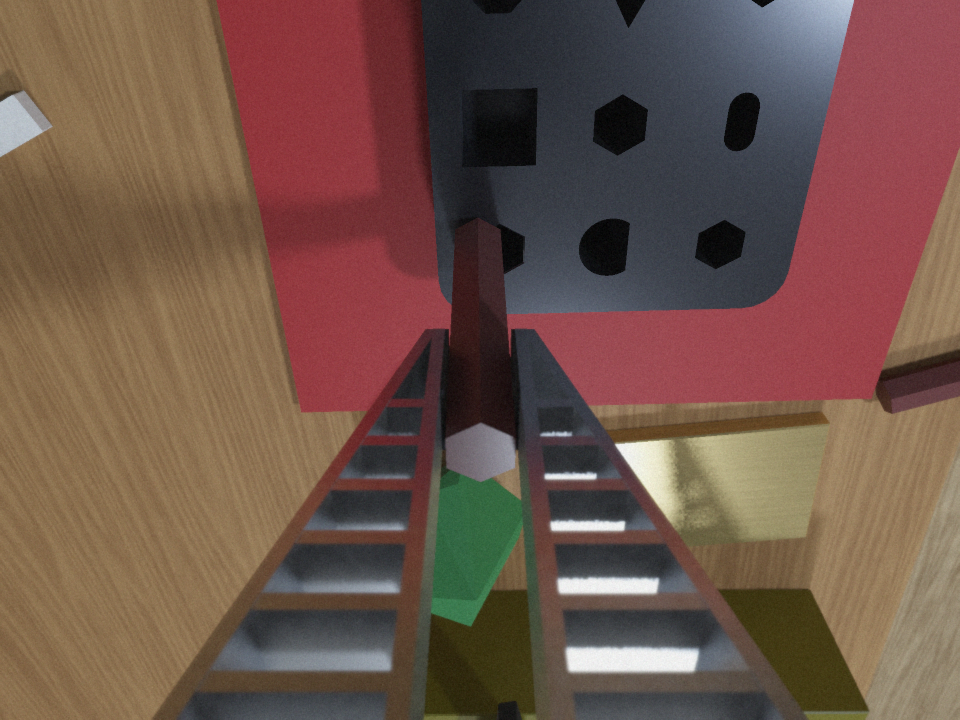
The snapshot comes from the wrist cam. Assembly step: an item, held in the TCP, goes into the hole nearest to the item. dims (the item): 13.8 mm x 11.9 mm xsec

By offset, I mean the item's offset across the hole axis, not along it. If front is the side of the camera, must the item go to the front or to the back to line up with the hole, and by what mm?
To the back, 3.2 mm.
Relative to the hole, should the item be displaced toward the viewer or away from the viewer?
Away from the viewer
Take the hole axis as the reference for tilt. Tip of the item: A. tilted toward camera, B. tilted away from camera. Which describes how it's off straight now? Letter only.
A
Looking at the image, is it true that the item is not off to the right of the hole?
Yes
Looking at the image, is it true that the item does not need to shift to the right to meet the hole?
No
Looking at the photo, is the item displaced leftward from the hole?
Yes
